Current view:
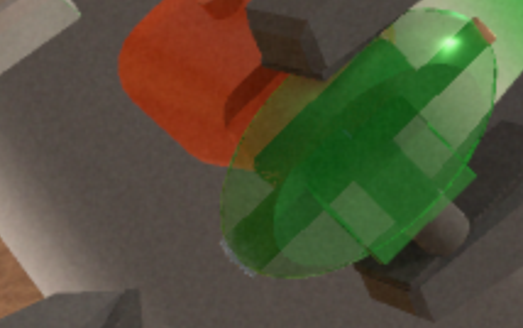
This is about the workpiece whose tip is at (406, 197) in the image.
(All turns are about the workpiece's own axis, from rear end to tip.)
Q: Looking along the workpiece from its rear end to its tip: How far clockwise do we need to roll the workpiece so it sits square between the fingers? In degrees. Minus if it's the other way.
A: -18
